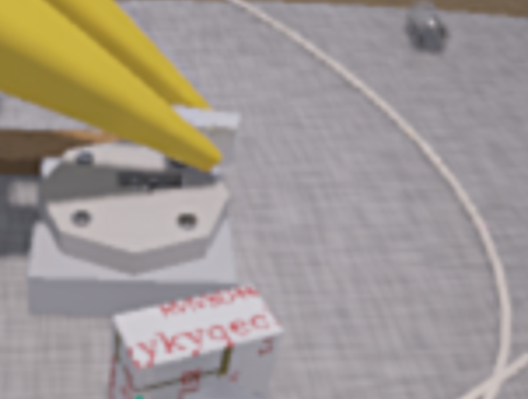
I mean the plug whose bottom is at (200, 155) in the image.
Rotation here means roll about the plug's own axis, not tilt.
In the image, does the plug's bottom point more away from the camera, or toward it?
away

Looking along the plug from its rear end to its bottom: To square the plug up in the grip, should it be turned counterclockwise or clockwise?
counterclockwise

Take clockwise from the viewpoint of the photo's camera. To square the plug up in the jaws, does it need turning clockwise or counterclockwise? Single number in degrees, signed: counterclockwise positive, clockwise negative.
12
